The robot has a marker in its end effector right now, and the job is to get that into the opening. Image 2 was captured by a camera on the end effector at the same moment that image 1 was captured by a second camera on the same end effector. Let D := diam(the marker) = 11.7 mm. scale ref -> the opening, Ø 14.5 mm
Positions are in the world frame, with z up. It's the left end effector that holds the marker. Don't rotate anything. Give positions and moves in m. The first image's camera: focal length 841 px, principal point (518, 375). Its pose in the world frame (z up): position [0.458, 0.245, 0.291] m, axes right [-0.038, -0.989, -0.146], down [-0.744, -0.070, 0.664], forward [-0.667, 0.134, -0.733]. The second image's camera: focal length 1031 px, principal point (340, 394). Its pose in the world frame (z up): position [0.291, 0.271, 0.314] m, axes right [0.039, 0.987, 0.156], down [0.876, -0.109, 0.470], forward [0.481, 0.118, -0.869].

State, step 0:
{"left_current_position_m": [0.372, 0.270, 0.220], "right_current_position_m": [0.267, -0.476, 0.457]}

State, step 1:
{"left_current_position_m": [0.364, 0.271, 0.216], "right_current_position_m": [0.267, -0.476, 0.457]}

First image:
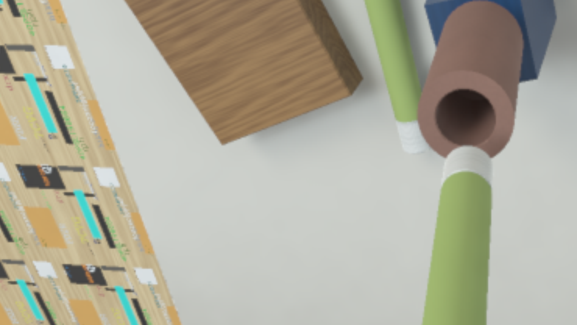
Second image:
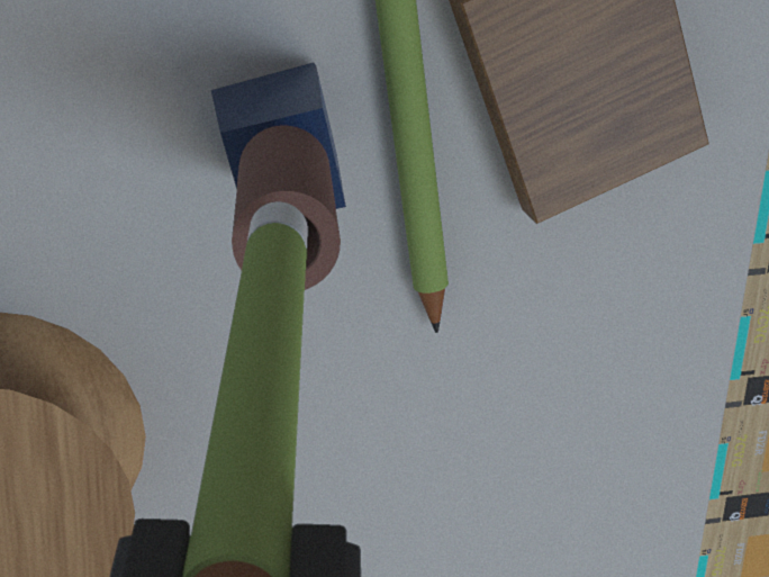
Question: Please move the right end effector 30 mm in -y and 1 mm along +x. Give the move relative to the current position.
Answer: [0.001, -0.030, 0.000]
